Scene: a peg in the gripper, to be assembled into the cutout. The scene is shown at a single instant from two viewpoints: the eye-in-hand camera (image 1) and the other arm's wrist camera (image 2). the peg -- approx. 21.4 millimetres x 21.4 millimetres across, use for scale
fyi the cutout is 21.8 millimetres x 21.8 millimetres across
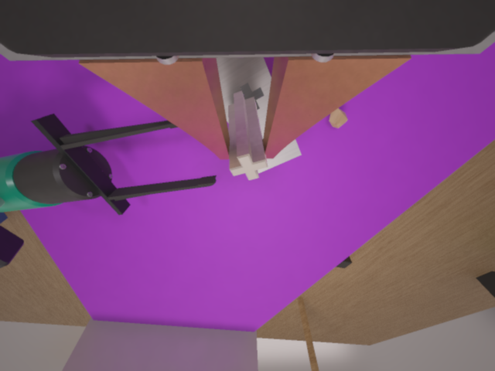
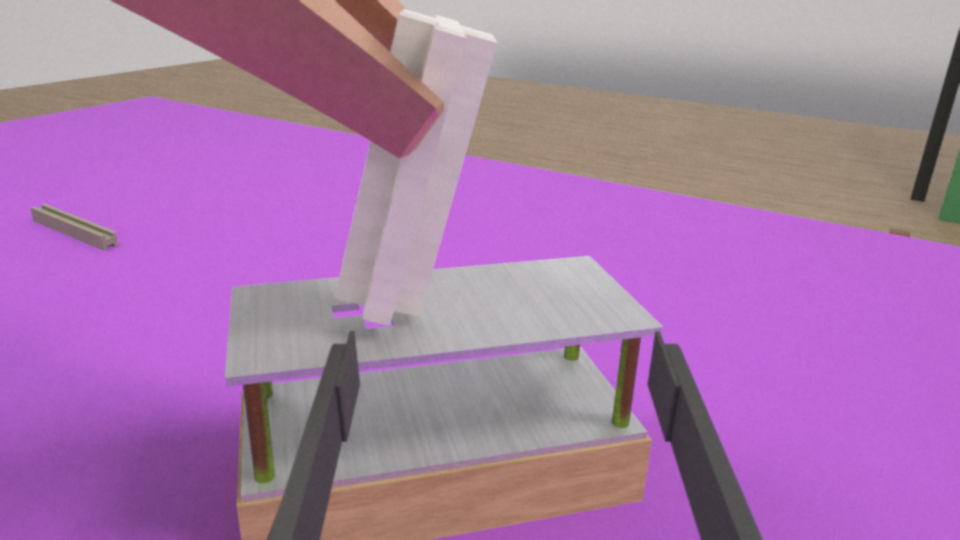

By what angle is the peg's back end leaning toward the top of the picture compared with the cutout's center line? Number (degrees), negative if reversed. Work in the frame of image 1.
-13.9
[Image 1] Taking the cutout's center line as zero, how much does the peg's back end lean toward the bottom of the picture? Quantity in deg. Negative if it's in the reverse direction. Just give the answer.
+13.9
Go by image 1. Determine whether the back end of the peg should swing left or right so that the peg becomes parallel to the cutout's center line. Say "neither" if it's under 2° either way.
left
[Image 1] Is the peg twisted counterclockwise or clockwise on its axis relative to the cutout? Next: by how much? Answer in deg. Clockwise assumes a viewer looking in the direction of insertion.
10.3° clockwise
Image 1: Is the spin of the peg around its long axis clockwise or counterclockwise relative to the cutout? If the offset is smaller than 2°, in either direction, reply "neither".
clockwise
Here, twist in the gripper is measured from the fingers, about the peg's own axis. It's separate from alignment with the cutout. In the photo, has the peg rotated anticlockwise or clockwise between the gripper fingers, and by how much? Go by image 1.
It has rotated 16.6° anticlockwise between the fingers.
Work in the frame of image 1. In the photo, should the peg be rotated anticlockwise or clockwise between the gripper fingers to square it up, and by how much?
It should be rotated 16.6° clockwise between the fingers.
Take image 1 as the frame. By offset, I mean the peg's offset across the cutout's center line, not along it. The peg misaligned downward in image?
Yes
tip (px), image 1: [242, 104]
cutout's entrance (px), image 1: [250, 98]
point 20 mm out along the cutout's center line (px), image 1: [250, 105]
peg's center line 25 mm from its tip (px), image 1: [244, 122]
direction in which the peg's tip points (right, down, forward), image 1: [-0.07, -0.80, 0.60]
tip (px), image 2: [377, 303]
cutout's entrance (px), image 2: [374, 307]
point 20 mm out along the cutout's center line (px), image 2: [372, 236]
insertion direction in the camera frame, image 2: [-0.03, 0.91, 0.41]
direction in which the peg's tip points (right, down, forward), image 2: [-0.28, 0.88, 0.39]
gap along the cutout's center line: 4.8 mm
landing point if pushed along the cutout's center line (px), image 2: [378, 320]
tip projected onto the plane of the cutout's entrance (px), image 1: [242, 102]
